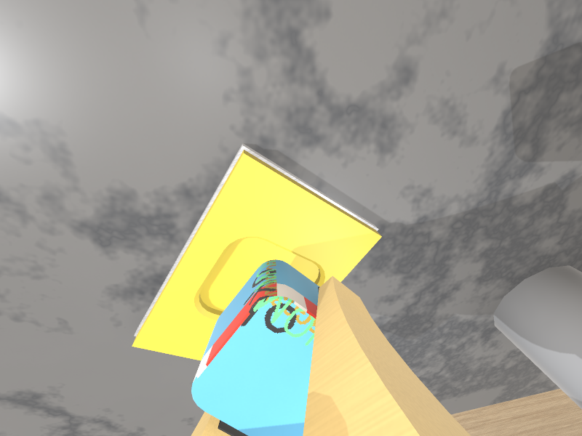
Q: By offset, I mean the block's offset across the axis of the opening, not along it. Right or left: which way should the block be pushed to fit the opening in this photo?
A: It should be pushed to the left.

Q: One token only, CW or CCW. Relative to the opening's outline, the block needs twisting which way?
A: CCW

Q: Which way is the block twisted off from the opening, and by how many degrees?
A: Clockwise, 6°

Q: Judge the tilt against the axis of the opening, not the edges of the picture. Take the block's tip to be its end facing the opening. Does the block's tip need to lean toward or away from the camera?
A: It needs to lean toward the camera.

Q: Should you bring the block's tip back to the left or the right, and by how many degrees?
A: The left, 4°

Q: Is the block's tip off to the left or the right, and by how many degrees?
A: The right, 4°

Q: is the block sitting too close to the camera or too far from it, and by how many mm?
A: too close to the camera, 1.3 mm

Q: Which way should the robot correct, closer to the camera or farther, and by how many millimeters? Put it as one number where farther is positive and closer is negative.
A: +1.3 mm
